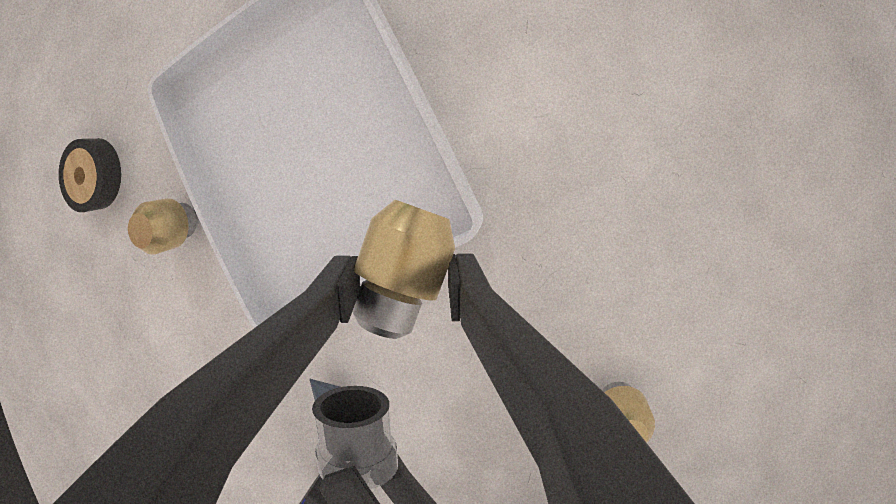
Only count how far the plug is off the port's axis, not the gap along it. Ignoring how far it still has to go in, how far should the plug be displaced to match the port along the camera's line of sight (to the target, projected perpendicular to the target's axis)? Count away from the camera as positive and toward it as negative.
-3 mm
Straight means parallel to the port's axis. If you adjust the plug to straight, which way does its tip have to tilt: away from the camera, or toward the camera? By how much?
Away from the camera, 7.9 degrees
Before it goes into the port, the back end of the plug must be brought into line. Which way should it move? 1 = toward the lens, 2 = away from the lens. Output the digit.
1
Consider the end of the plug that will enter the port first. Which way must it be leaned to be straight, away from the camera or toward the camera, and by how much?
Away from the camera, 7.9°
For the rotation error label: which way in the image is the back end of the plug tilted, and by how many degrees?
Right, 22.5°
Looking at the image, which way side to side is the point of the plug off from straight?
Left
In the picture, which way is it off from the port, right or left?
right
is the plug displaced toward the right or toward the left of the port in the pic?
toward the right
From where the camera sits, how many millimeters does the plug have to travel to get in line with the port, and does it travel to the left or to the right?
10 mm, to the left
